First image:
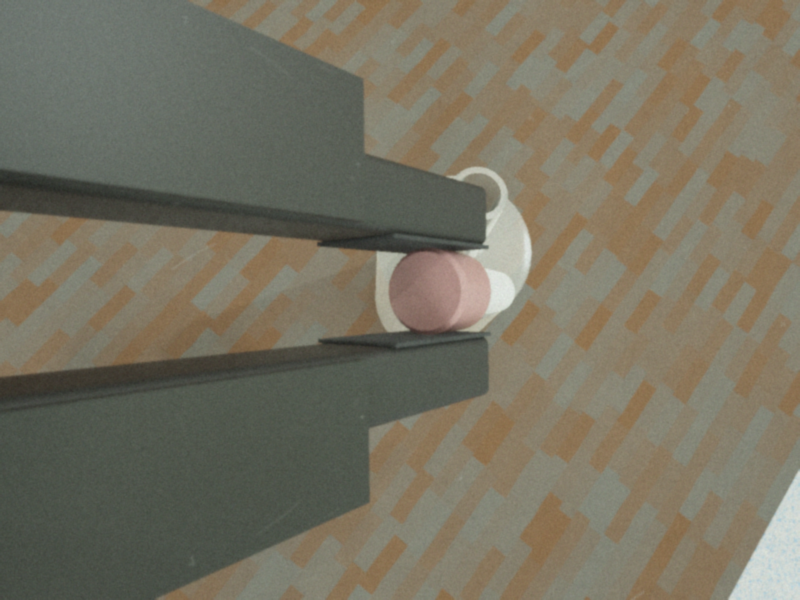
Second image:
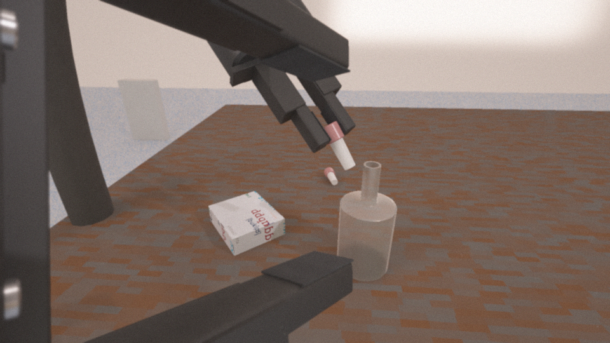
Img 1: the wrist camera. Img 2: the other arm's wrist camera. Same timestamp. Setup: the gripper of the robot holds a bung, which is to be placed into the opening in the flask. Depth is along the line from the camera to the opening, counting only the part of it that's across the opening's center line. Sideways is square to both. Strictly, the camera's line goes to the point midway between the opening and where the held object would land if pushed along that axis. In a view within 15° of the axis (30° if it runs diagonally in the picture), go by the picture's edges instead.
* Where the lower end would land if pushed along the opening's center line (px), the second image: (349, 173)
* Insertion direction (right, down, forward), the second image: [0.00, 0.90, 0.43]
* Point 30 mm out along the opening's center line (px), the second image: (375, 138)
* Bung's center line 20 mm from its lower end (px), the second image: (340, 149)
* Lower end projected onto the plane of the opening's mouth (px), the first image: (489, 297)
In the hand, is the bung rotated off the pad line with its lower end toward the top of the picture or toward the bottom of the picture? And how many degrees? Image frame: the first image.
0 degrees
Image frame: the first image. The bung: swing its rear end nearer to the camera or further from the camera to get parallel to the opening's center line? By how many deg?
29 degrees further
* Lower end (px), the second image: (350, 167)
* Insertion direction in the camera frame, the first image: [-0.06, 0.25, 0.97]
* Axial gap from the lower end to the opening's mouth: 7.1 mm
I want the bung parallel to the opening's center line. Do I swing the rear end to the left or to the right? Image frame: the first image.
Right
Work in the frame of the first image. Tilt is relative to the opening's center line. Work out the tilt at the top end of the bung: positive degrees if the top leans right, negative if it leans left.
-19°
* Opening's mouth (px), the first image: (479, 193)
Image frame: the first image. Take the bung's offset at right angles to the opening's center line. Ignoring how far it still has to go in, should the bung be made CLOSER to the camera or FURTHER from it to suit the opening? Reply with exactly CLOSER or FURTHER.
FURTHER
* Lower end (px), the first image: (495, 291)
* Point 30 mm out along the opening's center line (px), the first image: (501, 144)
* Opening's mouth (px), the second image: (372, 164)
